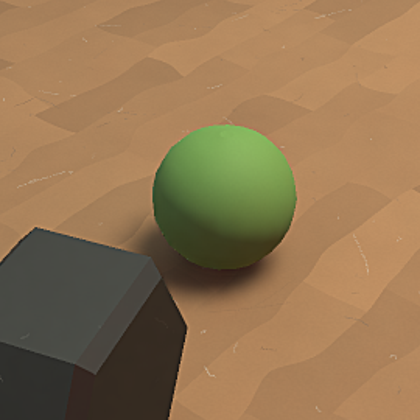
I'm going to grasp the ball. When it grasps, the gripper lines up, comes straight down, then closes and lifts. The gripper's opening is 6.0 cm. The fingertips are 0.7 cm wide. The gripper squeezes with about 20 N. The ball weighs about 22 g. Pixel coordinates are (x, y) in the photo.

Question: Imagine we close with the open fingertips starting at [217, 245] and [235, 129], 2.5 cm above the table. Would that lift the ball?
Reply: Yes
